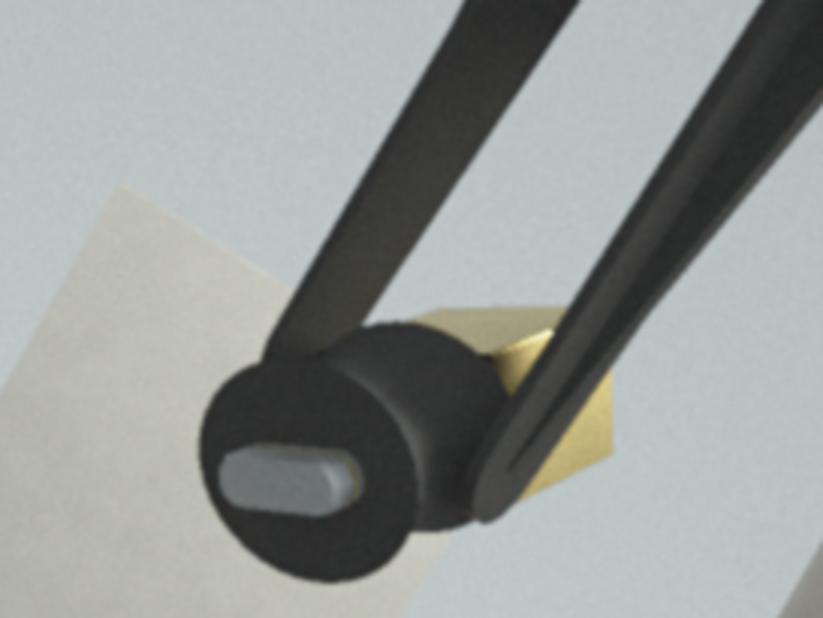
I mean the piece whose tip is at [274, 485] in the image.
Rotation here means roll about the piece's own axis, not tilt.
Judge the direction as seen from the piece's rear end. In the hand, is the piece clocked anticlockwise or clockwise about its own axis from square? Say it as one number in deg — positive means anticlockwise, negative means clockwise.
-23
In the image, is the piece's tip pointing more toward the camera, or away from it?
toward
